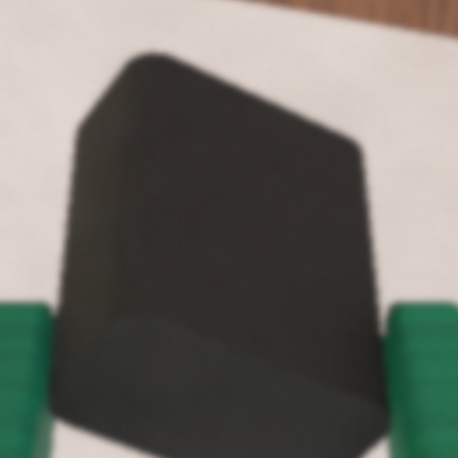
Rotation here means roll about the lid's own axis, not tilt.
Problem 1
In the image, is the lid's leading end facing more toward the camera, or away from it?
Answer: away

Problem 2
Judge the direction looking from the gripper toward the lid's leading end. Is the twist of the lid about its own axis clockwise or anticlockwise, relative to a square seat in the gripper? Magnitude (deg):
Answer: 31° clockwise
